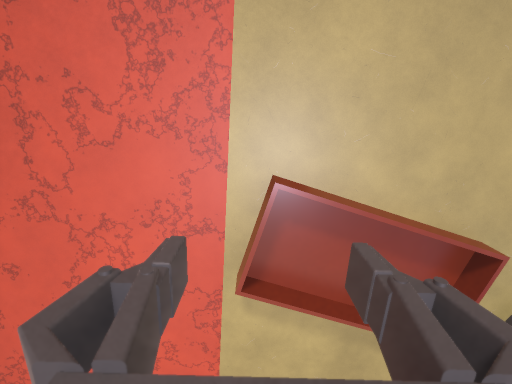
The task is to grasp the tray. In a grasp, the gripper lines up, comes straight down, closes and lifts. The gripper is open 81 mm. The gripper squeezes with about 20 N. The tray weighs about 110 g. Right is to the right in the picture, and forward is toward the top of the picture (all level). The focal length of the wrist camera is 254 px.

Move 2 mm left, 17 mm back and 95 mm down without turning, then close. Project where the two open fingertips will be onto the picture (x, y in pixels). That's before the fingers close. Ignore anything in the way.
(214, 218) and (306, 222)

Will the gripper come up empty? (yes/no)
no
